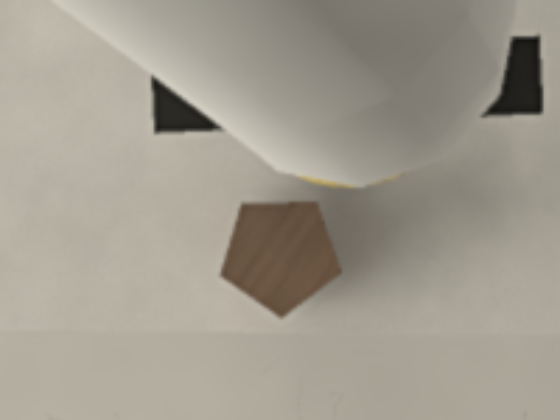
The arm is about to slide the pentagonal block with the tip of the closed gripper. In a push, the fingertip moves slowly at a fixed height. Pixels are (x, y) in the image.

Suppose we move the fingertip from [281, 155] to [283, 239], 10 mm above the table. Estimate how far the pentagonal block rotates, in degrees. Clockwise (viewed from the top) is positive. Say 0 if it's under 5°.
0
